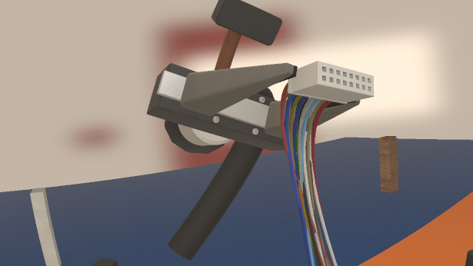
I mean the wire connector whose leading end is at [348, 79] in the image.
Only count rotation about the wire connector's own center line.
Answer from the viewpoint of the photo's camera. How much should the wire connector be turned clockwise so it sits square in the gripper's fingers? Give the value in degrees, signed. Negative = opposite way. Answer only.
9
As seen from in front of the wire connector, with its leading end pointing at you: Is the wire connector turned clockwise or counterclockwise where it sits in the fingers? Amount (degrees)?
9 degrees counterclockwise
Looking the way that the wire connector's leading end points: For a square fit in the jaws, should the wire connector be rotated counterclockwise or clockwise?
Counterclockwise
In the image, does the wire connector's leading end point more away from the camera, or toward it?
Toward
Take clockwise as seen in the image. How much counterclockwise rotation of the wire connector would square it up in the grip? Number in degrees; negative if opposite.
-9
